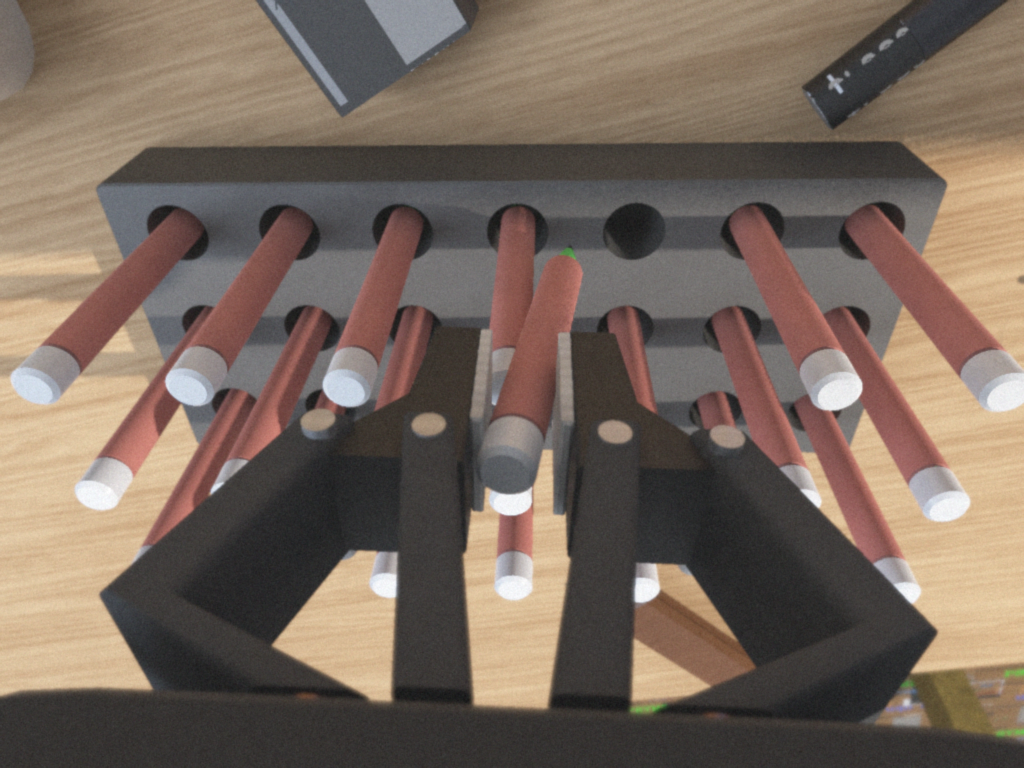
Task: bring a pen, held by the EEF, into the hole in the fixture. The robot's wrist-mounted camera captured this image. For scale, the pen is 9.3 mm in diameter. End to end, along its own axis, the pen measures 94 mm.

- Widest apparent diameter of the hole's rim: 64 px
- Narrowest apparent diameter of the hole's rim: 56 px
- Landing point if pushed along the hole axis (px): (569, 230)

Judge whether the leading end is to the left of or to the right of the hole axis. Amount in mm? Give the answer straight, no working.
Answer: Left, 16.9 mm

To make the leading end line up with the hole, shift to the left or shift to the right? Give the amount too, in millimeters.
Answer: Right, 16.9 mm

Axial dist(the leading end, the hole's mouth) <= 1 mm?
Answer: No
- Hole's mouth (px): (634, 232)
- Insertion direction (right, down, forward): [0.04, -0.61, 0.79]

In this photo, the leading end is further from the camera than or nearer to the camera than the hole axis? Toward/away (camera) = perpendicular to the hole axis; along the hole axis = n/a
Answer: Nearer

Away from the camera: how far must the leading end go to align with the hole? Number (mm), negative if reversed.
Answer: 3.9

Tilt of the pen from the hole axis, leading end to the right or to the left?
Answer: Right

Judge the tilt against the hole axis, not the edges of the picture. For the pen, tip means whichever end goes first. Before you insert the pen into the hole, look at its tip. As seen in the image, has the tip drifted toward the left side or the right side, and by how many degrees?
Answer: The right side, 6 degrees
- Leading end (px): (570, 246)
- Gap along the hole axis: 9.9 mm
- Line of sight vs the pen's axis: 21 degrees
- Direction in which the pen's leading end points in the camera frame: [0.17, -0.52, 0.84]
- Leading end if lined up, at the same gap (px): (637, 249)
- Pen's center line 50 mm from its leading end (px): (544, 336)
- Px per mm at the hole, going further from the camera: 3.4

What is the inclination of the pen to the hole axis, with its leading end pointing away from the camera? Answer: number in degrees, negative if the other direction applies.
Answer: 8

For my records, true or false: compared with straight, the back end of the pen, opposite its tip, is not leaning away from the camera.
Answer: True
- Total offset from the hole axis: 17.3 mm
